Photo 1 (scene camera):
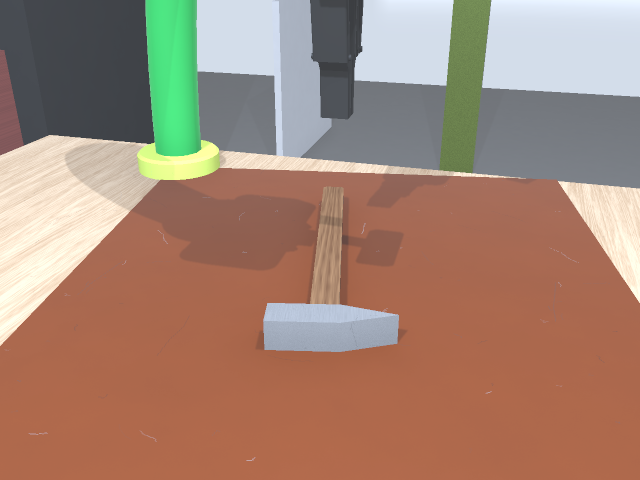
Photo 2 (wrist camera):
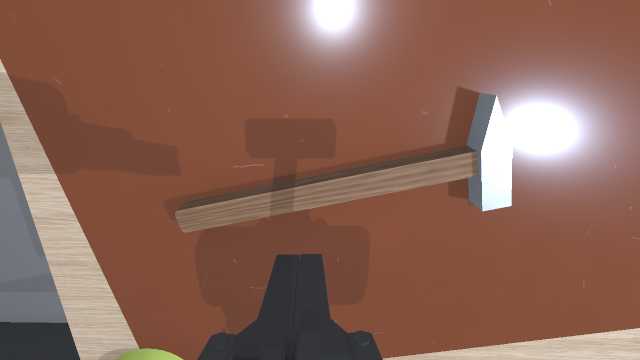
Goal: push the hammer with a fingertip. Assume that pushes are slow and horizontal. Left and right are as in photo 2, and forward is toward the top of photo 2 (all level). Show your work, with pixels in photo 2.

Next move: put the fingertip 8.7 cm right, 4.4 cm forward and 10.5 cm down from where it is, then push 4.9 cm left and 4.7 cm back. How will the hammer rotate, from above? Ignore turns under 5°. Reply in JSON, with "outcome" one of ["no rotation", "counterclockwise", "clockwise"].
Center of mass: (462, 166)
Path: (425, 130) to (354, 190)
Looking along the push, its line passes 4.0 cm right of the center of mass.
Pushing on the right turns it counterclockwise.
Answer: {"outcome": "counterclockwise"}
